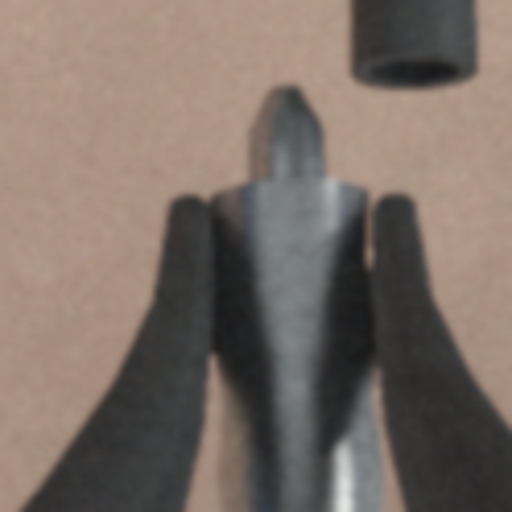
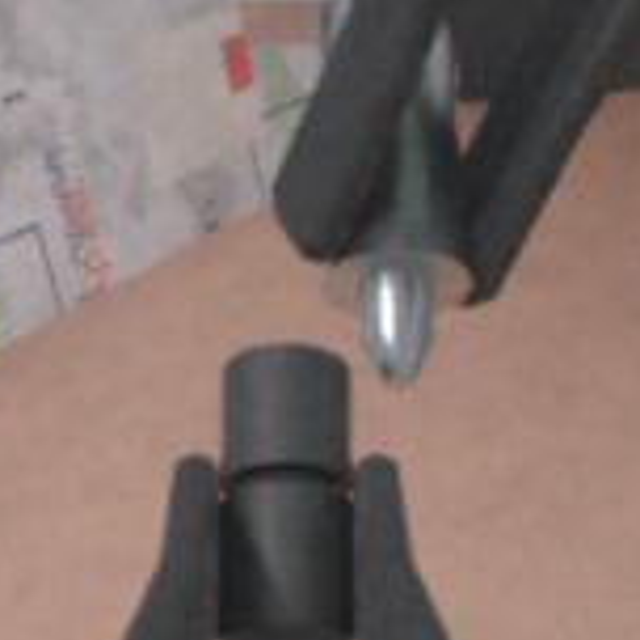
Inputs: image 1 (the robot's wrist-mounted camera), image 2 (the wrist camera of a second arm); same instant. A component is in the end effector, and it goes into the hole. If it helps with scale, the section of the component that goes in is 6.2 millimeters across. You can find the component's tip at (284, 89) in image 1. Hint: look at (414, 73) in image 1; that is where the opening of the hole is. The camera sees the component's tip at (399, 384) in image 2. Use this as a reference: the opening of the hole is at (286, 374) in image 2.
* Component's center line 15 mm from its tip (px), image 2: (392, 222)
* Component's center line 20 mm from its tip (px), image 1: (294, 342)
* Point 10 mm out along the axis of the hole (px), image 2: (286, 264)
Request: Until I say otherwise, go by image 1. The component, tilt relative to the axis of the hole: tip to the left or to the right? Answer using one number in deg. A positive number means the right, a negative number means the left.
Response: -2
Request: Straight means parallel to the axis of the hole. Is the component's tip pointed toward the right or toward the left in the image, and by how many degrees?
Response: Toward the left, 2°
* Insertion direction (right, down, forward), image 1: [-0.01, -0.98, 0.19]
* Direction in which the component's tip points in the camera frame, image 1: [-0.03, -0.98, 0.22]
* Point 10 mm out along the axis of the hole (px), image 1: (417, 197)
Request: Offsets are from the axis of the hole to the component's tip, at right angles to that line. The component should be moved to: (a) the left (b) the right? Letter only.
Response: b
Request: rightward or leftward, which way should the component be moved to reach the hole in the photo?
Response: rightward
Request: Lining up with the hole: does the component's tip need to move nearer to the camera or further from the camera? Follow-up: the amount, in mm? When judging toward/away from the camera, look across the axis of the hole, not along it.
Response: 1 mm further
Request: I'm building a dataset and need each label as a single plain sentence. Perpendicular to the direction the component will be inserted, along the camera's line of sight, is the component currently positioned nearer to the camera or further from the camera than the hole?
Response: It is positioned nearer to the camera.
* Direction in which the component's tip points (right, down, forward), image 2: [0.01, 0.93, -0.37]
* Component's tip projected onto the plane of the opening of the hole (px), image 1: (284, 72)
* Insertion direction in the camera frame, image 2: [0.00, 0.92, -0.40]
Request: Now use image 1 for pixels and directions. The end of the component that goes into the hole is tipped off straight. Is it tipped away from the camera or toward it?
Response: away
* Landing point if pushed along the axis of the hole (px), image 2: (399, 399)
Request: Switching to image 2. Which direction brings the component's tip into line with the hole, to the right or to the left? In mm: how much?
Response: 9 mm left
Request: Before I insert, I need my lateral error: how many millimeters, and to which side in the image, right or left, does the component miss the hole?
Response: 9 mm, right
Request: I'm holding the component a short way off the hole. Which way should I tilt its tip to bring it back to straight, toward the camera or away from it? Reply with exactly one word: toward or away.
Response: toward
